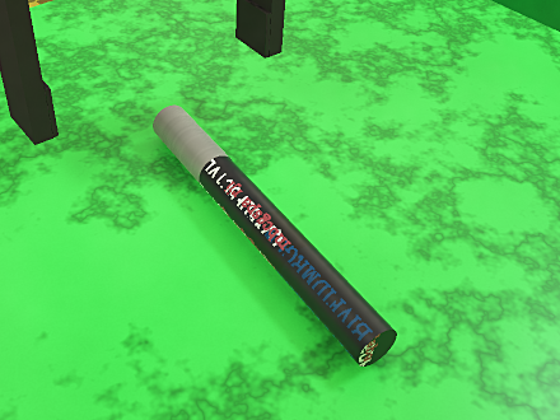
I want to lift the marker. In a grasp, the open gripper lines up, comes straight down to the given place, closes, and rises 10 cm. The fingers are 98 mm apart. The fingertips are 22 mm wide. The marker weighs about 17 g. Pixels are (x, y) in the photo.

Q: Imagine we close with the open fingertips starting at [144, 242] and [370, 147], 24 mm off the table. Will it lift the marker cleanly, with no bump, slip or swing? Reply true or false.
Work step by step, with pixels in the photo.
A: Way in: clear.
Between the pads: nothing. They close 8 mm short of it.
Answer: false
